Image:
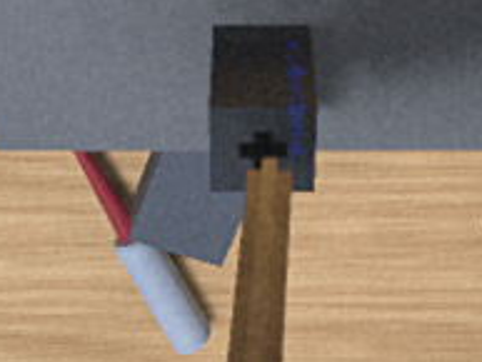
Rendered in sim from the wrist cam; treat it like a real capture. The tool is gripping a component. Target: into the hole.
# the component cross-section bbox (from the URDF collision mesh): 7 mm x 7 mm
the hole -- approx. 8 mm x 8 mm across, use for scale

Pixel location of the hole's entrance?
(262, 150)
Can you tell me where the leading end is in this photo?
(270, 176)
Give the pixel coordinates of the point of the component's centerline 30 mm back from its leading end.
(258, 325)
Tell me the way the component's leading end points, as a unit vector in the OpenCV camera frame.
[0.07, -0.47, 0.88]
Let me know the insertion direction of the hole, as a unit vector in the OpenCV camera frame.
[0.00, -0.46, 0.89]
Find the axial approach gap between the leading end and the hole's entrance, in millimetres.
8.9 mm
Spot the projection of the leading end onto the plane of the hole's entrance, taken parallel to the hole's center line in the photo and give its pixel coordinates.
(269, 140)
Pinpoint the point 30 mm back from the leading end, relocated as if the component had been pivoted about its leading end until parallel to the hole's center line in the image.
(274, 325)
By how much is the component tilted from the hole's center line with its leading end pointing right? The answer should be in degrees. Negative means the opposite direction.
+4.1
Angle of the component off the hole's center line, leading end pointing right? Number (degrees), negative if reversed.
+4.1
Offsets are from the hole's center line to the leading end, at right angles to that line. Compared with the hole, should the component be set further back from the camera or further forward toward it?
Further back
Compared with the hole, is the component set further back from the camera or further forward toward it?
Further forward
